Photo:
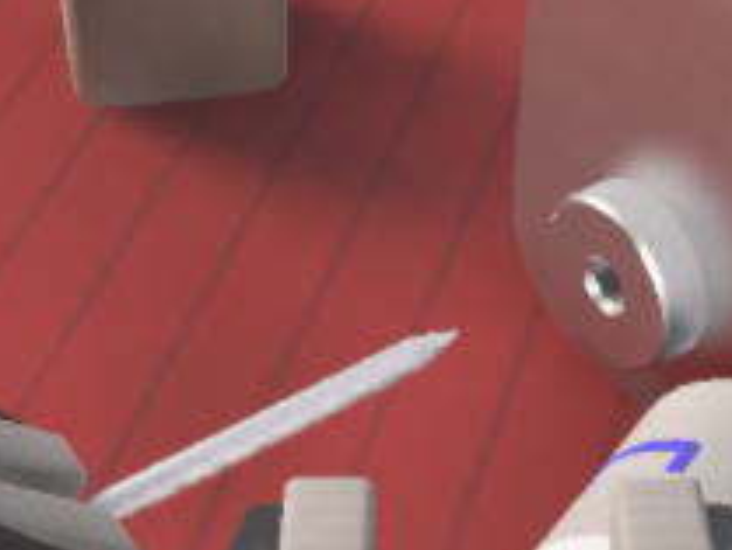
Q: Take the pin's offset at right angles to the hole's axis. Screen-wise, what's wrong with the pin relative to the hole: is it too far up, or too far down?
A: It's too far up on the screen.
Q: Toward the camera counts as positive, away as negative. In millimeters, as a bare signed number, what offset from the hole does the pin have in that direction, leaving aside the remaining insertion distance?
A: -1.0
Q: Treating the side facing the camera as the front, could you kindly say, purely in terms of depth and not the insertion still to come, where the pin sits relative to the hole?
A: Behind it
